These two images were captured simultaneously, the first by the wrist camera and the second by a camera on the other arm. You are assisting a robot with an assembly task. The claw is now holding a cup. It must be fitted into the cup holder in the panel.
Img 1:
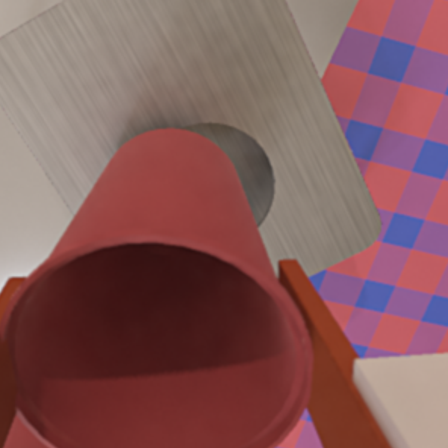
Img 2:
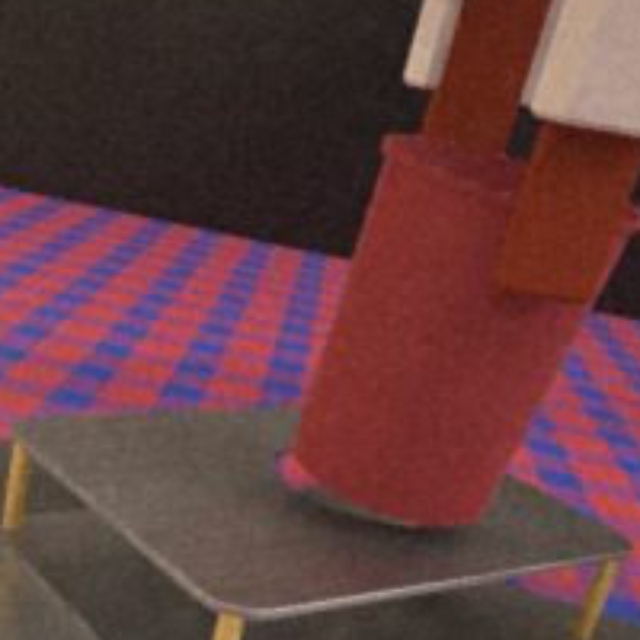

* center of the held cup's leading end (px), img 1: (170, 195)
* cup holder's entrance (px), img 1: (207, 189)
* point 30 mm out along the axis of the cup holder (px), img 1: (220, 227)
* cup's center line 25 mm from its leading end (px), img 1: (166, 234)
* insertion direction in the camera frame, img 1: [-0.03, -0.24, 0.97]
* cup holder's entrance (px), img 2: (368, 482)
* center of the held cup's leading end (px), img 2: (387, 473)
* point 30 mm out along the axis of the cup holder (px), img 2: (403, 369)
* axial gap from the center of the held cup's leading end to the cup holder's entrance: 8 mm
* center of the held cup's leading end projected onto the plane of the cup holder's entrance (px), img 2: (378, 504)
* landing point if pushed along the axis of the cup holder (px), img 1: (169, 187)
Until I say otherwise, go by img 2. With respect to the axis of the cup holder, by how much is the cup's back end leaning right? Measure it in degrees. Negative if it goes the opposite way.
+5
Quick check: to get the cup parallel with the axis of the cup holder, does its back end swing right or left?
left
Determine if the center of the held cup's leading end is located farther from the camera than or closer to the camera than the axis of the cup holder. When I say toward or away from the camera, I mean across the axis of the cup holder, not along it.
closer
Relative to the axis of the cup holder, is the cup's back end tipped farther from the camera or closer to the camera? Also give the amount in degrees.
3° closer
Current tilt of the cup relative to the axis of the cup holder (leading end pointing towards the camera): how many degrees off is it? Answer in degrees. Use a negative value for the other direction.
-3
